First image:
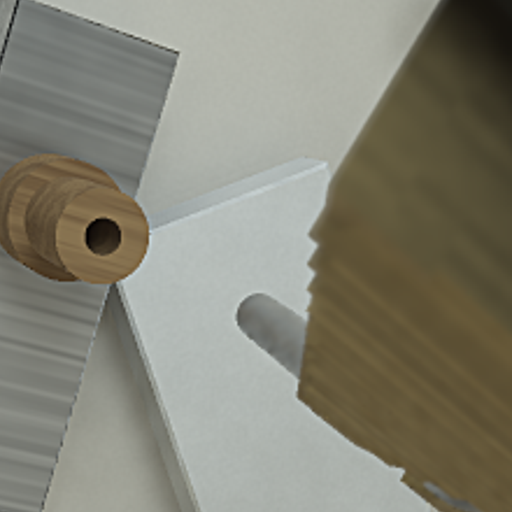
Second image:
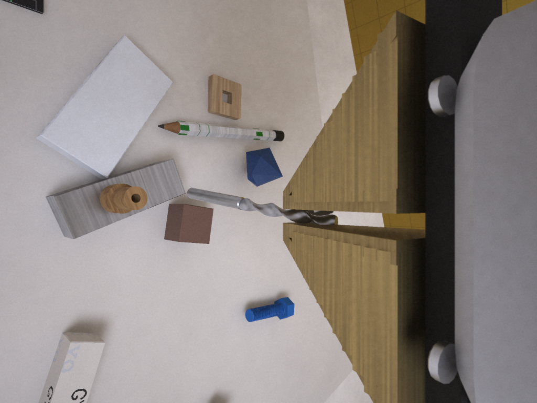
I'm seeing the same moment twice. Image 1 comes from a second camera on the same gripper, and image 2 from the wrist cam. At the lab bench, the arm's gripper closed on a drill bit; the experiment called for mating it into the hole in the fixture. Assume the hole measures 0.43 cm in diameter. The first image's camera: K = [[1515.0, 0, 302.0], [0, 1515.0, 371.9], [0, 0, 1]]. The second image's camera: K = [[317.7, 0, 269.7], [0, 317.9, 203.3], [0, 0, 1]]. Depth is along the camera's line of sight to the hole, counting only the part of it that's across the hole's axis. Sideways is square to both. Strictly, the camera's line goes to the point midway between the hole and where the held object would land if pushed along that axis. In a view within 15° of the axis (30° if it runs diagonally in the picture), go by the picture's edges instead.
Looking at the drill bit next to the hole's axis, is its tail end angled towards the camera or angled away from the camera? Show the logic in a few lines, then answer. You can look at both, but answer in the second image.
Leading end at (190, 192)
50 mm back along its center line: (307, 217)
If it were straight, that would be at (299, 188)
The difference has a component of 9.6 px away from the camera
At about 2.48 px/mm, that's 9.6 / 2.48 = 3.9 mm
Its tail end leans asin(3.9 / 50) = 4° that way, so its leading end points towards the camera
Answer: away

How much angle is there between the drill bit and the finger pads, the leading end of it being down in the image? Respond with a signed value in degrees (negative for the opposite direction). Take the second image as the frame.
-8

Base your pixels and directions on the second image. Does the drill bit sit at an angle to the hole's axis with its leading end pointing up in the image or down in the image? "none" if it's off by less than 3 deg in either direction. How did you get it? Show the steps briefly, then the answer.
Leading end at (190, 192)
50 mm back along its center line: (307, 217)
If it were straight, that would be at (299, 188)
The difference has a component of 29.8 px down in the image
At about 3.94 px/mm, that's 29.8 / 3.94 = 7.6 mm
Its tail end leans asin(7.6 / 50) = 9° that way, so its leading end points up in the image
Answer: up

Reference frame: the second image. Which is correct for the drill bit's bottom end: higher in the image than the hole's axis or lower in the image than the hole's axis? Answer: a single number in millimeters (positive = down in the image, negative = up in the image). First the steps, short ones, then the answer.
Leading end at (190, 192), hole at (136, 198)
Gap along the axis ≈ 46.6 mm
Pushed straight in, it lands at (136, 195)
Its miss has a component of 2.8 px up in the image
Scale that way ≈ 2.17 px/mm
Offset = 2.8 / 2.17 = 1.3 mm
Answer: -1.3
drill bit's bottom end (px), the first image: (258, 315)
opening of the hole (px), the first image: (103, 236)
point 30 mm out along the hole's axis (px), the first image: (187, 275)
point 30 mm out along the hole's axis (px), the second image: (167, 197)
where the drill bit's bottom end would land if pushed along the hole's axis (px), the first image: (109, 246)

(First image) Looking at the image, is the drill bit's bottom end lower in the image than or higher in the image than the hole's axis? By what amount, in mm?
lower, 0.6 mm
